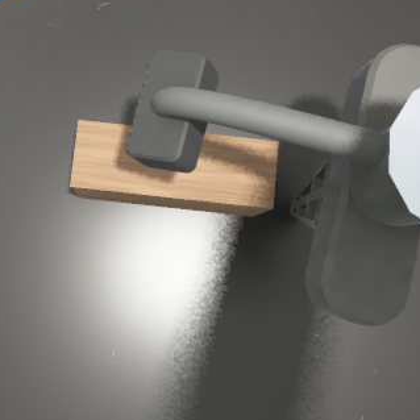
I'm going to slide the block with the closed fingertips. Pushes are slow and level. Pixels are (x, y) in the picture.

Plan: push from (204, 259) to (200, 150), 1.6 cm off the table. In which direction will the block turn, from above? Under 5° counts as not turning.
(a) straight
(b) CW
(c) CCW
c
